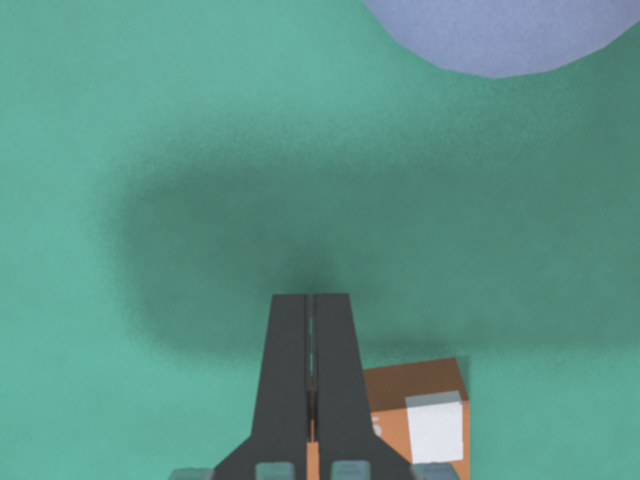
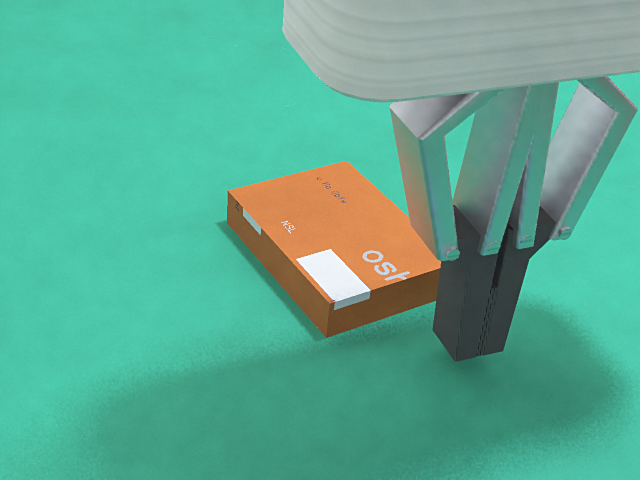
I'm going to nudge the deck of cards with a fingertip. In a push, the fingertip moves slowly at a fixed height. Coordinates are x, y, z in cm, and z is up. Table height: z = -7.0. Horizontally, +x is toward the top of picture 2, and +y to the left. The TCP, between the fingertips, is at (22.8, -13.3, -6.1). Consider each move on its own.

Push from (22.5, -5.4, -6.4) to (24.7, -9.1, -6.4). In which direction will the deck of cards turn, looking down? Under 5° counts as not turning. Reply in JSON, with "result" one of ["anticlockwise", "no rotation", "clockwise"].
{"result": "anticlockwise"}

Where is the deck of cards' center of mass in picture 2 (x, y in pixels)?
(337, 241)

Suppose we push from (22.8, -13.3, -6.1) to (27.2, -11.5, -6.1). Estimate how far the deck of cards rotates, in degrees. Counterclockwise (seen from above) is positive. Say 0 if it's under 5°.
10

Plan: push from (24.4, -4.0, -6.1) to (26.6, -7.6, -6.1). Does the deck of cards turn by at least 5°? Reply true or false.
true
